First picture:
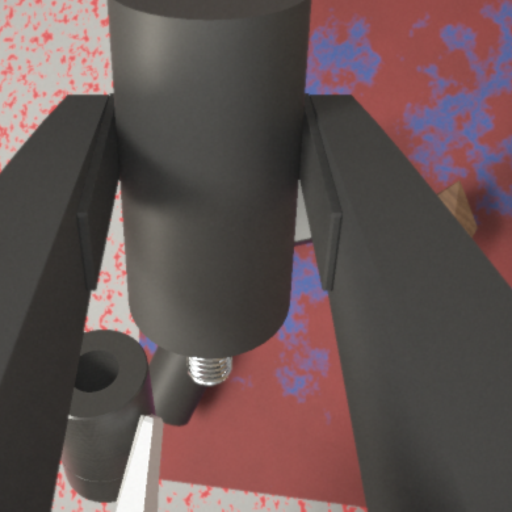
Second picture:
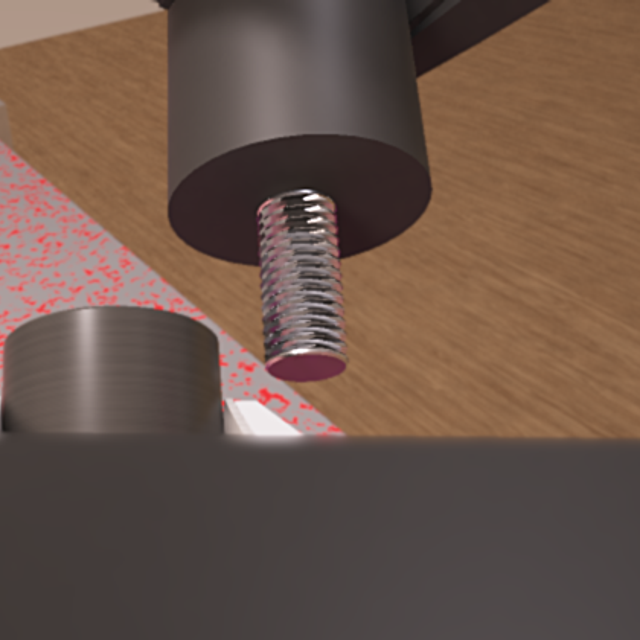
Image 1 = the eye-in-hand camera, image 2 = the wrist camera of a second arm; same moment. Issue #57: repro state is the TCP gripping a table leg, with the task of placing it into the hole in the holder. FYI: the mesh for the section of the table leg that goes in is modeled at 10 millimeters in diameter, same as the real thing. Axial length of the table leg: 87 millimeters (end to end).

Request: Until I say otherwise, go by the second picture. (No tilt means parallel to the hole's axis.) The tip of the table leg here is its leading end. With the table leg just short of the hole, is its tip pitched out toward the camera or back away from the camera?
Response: Out toward the camera

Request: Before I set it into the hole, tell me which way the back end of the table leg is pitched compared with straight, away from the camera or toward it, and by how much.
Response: Away from the camera by 3°

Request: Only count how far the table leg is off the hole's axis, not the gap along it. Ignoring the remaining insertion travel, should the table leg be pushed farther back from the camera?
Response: No.

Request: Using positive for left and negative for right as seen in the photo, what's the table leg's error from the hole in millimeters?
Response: -22.1 mm

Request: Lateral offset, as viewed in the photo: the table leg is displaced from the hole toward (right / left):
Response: Right
